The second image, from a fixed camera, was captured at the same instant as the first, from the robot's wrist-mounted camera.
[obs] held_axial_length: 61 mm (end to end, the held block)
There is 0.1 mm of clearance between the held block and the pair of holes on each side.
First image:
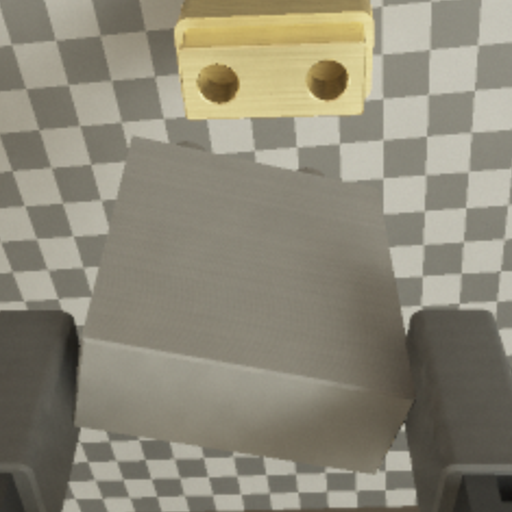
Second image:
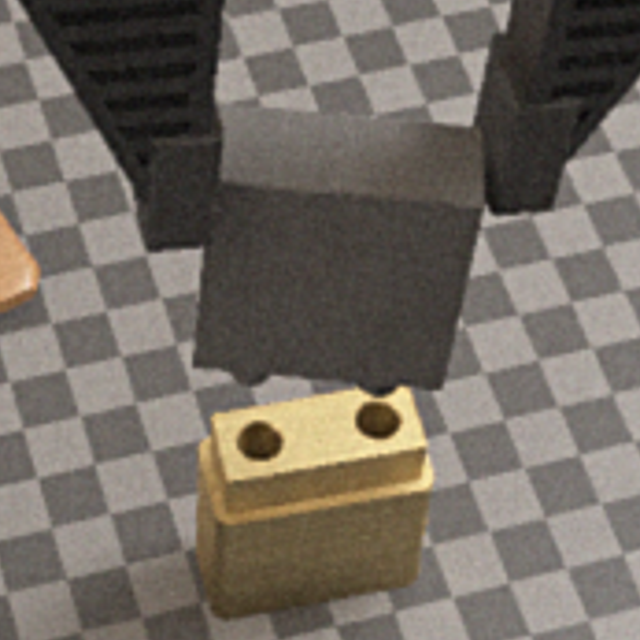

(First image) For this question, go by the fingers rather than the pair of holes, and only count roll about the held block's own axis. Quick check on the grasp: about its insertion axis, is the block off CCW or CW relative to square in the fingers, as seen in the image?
CW
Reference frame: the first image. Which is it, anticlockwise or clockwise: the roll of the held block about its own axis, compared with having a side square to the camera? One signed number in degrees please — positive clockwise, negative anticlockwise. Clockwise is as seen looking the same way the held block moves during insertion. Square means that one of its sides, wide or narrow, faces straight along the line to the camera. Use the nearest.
11
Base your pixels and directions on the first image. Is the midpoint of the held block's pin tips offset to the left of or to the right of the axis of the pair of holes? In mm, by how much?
left, 2.9 mm
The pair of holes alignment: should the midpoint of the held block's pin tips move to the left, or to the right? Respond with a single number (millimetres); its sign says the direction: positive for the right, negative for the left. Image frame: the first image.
2.9
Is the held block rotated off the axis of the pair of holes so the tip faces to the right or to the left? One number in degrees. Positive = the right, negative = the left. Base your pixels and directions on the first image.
-2
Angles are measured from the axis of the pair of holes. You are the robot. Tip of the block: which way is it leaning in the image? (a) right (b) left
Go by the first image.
b
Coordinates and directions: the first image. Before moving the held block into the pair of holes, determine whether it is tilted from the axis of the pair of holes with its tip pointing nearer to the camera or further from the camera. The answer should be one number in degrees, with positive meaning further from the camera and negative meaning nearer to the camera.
0
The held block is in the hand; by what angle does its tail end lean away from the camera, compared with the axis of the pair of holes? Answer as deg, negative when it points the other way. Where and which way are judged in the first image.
0
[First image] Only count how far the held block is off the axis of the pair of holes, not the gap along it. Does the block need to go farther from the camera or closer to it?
Closer to the camera, by 5.7 mm.
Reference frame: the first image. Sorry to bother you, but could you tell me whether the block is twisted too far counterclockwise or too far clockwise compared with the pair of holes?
Clockwise
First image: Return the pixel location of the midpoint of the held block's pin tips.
(248, 172)
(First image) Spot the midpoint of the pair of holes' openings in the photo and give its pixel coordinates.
(272, 83)
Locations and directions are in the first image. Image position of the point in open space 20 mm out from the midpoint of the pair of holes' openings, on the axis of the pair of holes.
(268, 129)
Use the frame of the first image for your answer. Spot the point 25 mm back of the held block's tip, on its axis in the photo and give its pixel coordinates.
(245, 251)
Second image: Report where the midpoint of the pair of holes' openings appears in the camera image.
(319, 430)
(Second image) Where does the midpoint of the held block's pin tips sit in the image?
(313, 374)
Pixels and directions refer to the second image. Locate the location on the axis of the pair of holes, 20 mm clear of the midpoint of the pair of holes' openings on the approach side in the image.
(325, 367)
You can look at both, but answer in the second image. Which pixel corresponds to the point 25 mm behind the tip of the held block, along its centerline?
(327, 289)
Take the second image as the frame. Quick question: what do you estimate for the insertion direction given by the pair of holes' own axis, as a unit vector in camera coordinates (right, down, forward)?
[-0.02, 0.63, 0.78]
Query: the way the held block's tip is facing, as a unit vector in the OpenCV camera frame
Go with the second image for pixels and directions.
[-0.06, 0.63, 0.77]
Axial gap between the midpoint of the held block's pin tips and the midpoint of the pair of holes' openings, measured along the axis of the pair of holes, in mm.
26.5 mm
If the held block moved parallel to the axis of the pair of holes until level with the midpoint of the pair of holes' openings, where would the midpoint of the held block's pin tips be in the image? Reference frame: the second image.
(305, 458)
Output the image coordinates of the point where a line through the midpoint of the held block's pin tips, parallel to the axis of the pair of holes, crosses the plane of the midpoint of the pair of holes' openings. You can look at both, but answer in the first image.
(255, 108)
